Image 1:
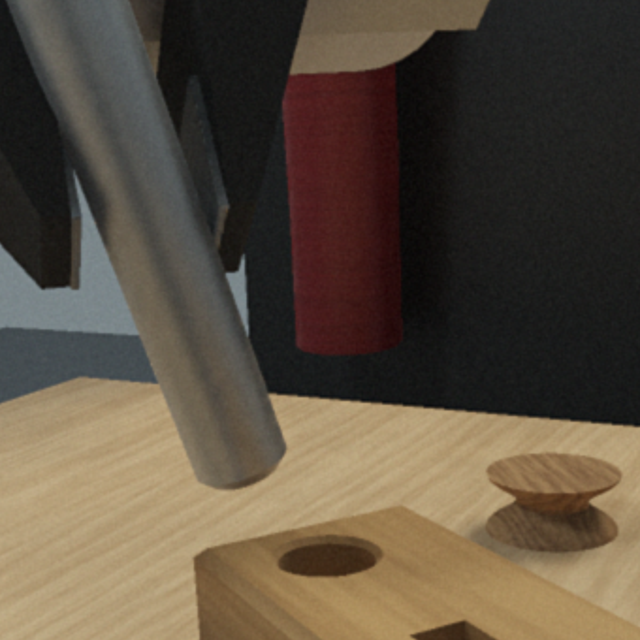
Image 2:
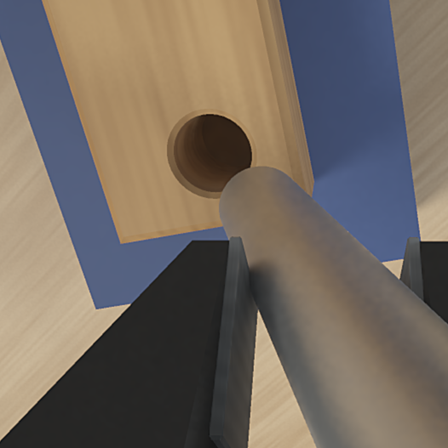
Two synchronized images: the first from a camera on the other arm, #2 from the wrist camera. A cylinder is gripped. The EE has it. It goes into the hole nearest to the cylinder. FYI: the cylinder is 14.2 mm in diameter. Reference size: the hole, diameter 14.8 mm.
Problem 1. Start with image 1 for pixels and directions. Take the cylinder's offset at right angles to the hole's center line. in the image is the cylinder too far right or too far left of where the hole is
too far left
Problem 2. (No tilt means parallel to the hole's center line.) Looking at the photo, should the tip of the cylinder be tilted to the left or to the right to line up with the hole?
To the left.
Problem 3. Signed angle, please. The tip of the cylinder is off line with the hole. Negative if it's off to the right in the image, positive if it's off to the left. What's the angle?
-15.8°
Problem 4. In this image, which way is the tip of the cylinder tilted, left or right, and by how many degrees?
Right, 15.8 degrees
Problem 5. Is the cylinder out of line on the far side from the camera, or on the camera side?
On the far side from the camera, 3.4 mm.
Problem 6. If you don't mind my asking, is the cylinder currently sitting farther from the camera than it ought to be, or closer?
farther
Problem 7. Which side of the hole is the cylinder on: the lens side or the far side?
the far side
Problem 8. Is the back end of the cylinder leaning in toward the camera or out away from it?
toward
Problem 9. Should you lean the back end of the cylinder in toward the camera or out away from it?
away
